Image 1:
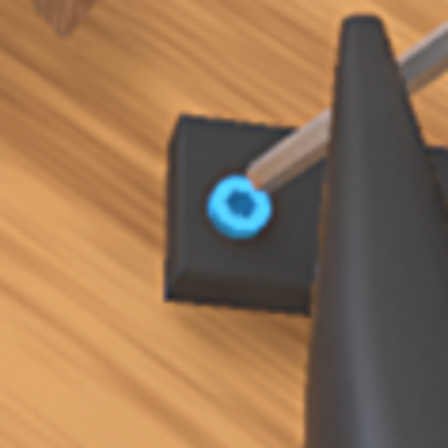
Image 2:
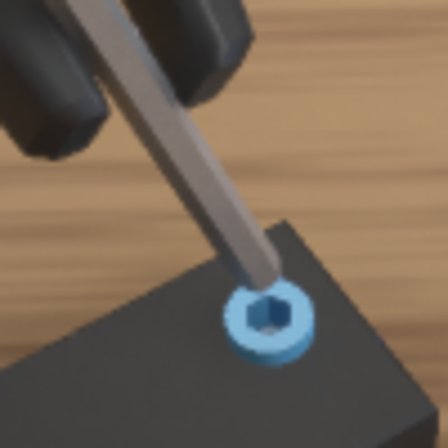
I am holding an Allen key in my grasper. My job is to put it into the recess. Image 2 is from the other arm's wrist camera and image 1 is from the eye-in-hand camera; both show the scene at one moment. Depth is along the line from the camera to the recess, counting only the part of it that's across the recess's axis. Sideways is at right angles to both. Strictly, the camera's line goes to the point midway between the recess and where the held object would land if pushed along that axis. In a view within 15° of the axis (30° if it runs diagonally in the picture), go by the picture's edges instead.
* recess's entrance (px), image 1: (241, 203)
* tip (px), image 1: (259, 179)
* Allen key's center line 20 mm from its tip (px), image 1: (322, 134)
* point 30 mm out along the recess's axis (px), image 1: (288, 120)
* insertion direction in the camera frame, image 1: [-0.19, 0.56, 0.81]
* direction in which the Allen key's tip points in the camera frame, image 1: [-0.44, 0.45, 0.78]
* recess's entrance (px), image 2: (268, 315)
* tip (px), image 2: (260, 274)
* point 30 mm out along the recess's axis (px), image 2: (259, 170)
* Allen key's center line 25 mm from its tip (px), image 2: (193, 171)
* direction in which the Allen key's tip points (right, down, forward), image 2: [0.17, 0.44, 0.88]
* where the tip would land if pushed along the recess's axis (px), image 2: (263, 318)
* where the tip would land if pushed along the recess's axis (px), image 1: (245, 204)
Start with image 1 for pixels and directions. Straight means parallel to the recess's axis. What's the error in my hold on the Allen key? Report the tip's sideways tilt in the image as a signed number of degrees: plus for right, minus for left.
-15°
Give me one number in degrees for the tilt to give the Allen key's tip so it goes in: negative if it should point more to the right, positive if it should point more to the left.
-15°
